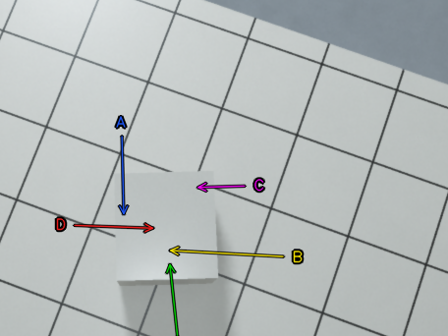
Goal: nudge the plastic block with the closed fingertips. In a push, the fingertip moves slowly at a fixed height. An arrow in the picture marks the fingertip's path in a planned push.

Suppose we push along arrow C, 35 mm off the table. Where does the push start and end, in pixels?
From (244, 186) to (198, 187)

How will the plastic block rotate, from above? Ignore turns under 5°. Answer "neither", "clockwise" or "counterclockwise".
counterclockwise
